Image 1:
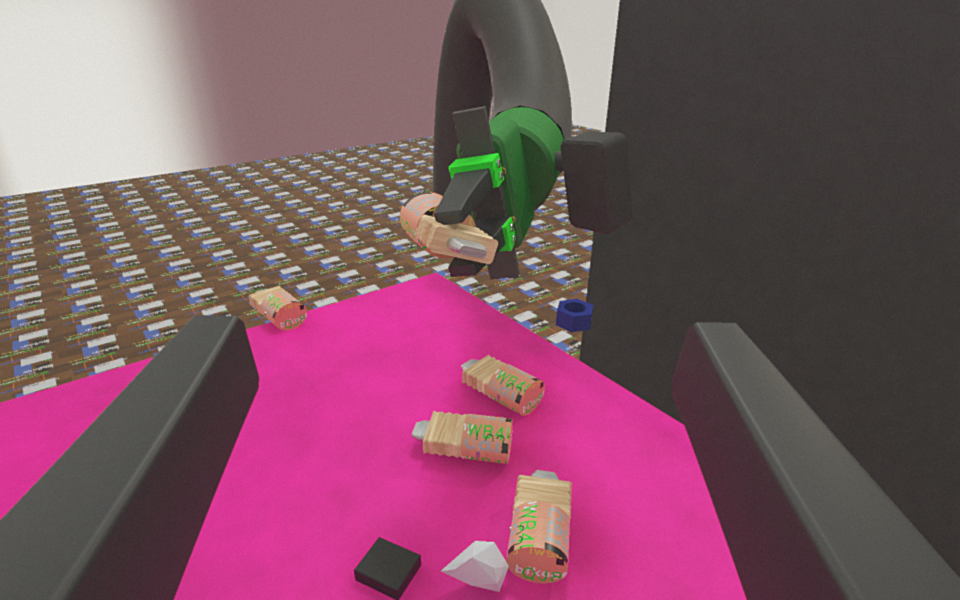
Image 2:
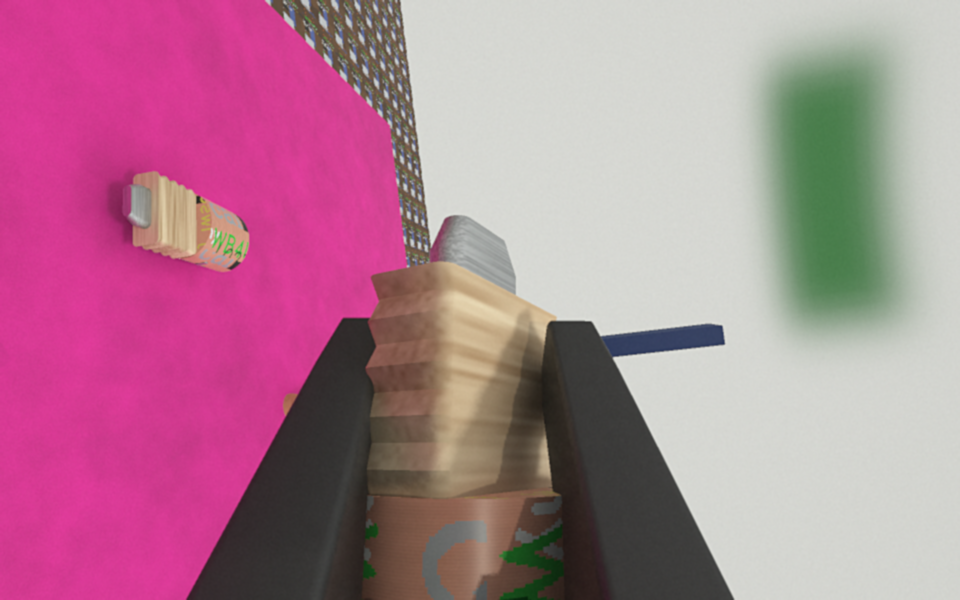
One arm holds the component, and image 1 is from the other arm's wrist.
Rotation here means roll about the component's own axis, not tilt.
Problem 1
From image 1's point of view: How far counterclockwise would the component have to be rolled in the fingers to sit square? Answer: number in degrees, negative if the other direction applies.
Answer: +31.9
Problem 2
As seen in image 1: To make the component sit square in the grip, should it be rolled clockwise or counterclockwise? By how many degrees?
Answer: 31.9° counterclockwise
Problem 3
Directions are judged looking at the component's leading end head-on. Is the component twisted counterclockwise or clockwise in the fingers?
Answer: Clockwise
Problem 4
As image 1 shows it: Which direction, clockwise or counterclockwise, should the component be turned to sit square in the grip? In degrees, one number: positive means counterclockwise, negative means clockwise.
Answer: +31.9
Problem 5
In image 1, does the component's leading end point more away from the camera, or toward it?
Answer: Toward
